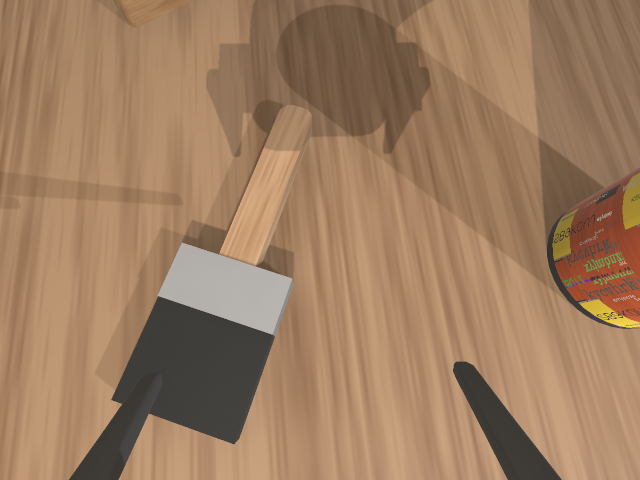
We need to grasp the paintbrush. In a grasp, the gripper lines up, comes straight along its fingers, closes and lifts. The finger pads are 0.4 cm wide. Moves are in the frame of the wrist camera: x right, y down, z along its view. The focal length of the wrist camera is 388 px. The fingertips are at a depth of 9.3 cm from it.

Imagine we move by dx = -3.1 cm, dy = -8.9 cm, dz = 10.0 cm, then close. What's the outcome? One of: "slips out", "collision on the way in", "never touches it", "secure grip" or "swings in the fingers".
never touches it
